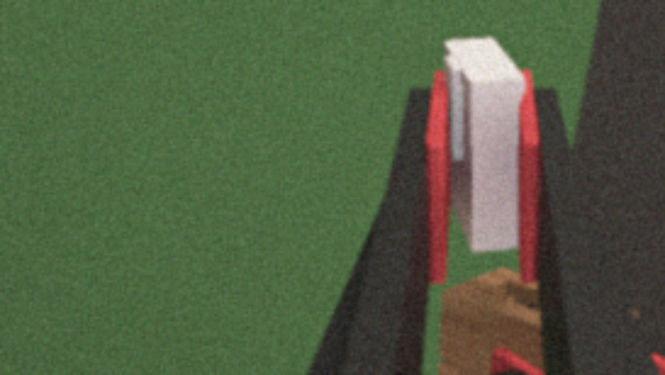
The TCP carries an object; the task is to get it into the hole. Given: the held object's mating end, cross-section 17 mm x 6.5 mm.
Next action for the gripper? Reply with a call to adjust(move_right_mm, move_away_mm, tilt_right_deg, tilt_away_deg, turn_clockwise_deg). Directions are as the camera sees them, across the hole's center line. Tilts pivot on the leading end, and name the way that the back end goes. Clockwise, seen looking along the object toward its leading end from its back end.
adjust(9.1, 3.2, 3, 8, -39)

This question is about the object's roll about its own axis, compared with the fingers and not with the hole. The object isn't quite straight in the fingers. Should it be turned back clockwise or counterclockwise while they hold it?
It should be turned back clockwise, 12.4 degrees.

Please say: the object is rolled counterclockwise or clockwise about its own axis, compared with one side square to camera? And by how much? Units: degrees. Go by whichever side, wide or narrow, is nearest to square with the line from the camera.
counterclockwise, 12.4°

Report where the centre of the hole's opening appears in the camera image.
(539, 301)

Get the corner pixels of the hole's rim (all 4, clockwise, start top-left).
(480, 291), (506, 280), (600, 311), (575, 324)

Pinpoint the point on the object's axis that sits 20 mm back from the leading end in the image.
(482, 91)

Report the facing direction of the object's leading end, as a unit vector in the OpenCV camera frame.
[0.00, 0.94, 0.35]

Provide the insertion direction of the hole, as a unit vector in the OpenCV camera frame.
[-0.06, 0.97, 0.22]

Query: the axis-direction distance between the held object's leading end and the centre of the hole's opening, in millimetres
12.4 mm

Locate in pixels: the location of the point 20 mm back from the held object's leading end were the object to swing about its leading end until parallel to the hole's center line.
(491, 86)

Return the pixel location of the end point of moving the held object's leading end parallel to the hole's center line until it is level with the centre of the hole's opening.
(477, 304)
